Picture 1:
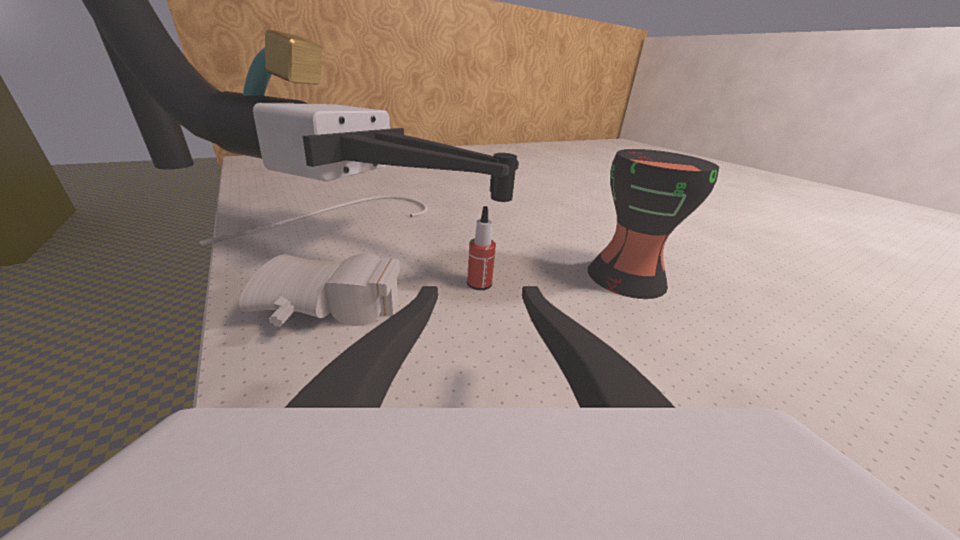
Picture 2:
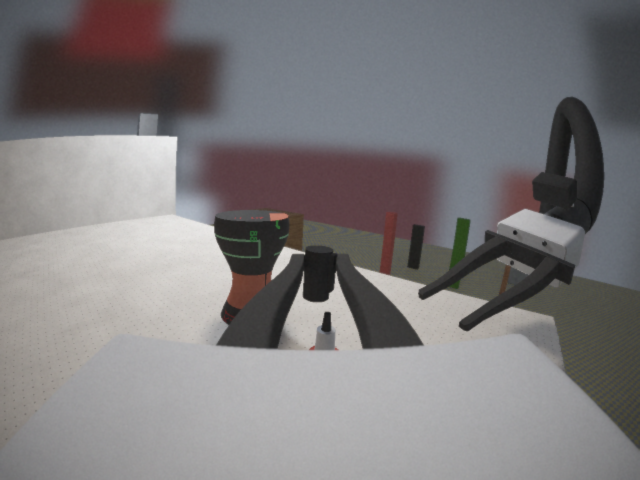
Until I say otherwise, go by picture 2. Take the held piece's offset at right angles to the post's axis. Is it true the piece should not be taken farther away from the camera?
Yes
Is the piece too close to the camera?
No.
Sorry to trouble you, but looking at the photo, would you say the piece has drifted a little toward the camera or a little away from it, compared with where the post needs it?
away
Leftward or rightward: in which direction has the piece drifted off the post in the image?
Leftward
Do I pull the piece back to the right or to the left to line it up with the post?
right
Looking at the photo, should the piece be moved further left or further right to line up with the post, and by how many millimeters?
Further right, 7.3 mm
